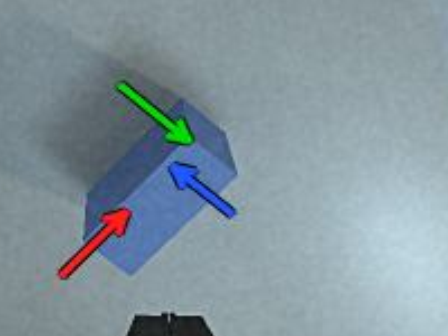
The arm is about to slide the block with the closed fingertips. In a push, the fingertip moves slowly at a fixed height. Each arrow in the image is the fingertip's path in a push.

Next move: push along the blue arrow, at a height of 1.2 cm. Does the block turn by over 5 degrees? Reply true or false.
true
